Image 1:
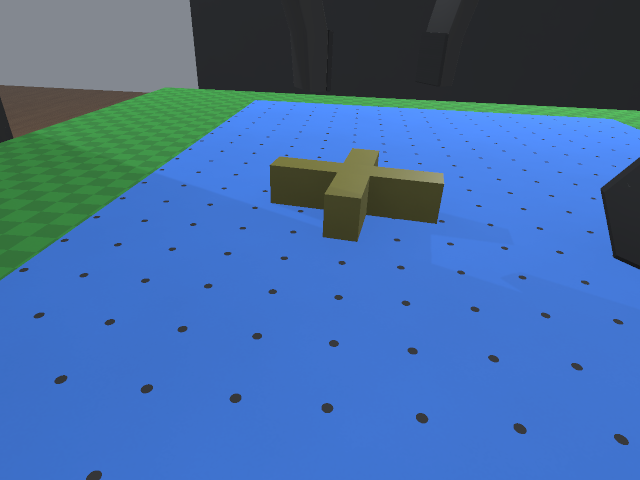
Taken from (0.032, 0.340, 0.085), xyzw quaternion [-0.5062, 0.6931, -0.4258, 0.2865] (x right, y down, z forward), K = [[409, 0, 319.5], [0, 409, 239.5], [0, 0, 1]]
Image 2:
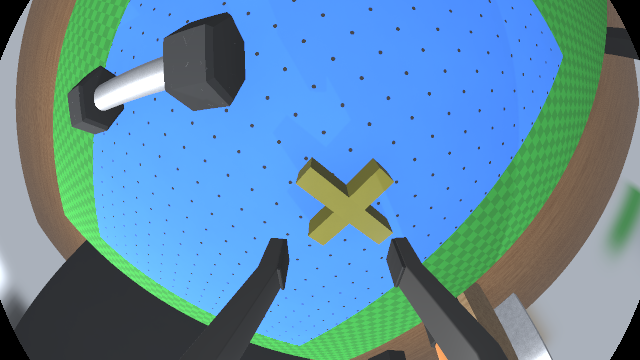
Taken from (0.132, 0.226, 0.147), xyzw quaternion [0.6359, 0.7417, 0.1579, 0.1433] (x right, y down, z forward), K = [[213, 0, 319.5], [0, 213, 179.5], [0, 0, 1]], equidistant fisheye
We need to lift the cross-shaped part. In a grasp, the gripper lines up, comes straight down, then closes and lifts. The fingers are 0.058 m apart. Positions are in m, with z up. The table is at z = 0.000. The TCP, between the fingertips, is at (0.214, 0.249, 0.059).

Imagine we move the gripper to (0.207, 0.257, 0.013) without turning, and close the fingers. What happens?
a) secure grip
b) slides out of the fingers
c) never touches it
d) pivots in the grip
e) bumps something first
a

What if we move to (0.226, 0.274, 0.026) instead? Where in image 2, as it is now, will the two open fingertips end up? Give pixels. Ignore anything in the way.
(327, 236) and (402, 234)

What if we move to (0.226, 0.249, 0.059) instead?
(287, 263) and (382, 262)

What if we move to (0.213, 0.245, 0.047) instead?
(285, 235) and (379, 235)

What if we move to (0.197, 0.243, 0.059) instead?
(279, 225) and (389, 225)

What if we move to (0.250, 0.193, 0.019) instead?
(228, 236) and (295, 241)

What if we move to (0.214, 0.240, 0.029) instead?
(281, 217) and (365, 218)

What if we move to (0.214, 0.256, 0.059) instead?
(301, 251) and (399, 249)

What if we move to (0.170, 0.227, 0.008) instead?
(273, 144) and (358, 145)
